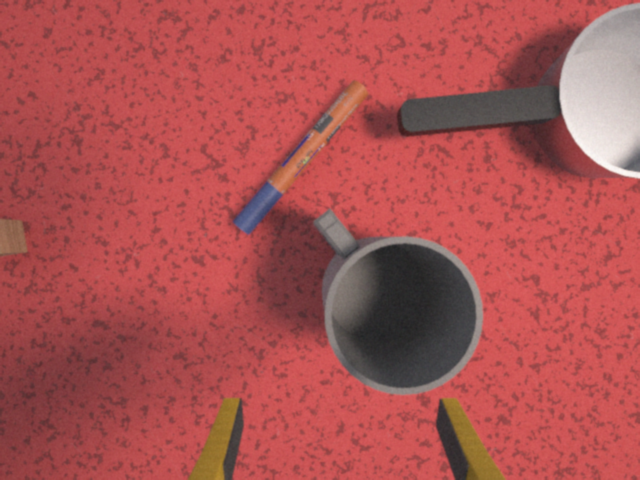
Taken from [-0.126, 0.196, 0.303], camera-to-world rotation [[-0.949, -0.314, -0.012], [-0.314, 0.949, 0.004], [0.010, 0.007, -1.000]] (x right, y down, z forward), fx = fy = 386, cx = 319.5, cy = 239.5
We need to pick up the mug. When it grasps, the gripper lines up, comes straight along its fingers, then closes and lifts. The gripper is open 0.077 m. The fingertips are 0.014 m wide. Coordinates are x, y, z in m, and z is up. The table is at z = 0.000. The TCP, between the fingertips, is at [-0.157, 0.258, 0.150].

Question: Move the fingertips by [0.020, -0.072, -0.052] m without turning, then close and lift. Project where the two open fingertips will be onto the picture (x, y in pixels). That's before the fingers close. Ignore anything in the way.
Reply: [267, 226] and [413, 227]

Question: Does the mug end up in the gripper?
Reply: No

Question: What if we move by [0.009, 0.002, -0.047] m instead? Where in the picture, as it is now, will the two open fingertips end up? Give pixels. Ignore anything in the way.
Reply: [243, 368] and [392, 369]
